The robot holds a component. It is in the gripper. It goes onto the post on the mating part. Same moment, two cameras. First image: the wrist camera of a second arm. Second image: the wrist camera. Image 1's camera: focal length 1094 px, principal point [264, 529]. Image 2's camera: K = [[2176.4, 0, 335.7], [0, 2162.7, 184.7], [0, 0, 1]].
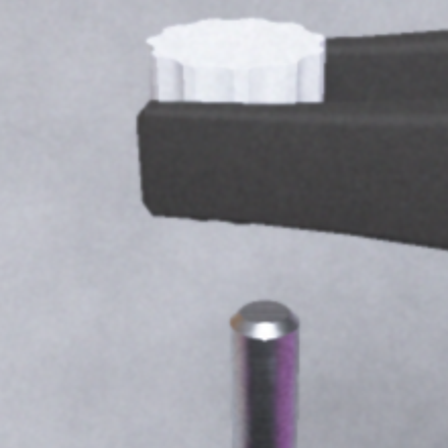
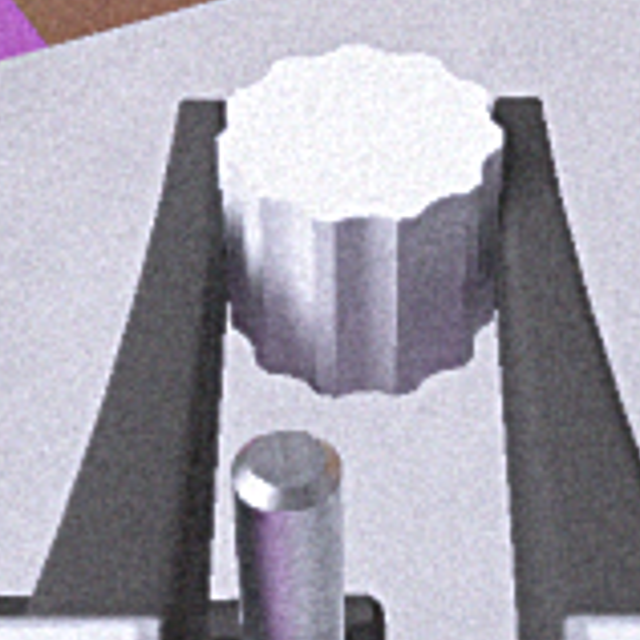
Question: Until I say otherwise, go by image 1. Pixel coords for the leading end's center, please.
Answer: [238, 190]
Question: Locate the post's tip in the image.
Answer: [264, 312]
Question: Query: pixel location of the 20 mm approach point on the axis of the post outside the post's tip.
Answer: [264, 126]
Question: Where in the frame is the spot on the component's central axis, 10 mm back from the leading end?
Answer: [237, 94]
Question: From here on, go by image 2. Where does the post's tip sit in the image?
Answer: [286, 458]
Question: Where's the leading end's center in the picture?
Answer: [361, 304]
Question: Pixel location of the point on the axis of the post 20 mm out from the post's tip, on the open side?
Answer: [278, 240]
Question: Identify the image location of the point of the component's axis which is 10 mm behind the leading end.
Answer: [360, 190]
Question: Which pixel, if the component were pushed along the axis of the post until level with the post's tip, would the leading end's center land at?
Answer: [361, 423]
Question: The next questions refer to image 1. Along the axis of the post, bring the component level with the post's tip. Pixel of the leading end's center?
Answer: [240, 289]
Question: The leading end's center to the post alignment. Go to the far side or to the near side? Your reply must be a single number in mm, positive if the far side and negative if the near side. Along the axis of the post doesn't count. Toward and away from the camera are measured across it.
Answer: -5.5
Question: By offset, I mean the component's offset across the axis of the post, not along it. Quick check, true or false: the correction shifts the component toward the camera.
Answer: True
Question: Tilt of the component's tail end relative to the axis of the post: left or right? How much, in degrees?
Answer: 0°
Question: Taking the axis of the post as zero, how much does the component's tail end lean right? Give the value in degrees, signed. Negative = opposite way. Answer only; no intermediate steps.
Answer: 0
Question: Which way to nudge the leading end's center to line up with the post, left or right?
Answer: Right
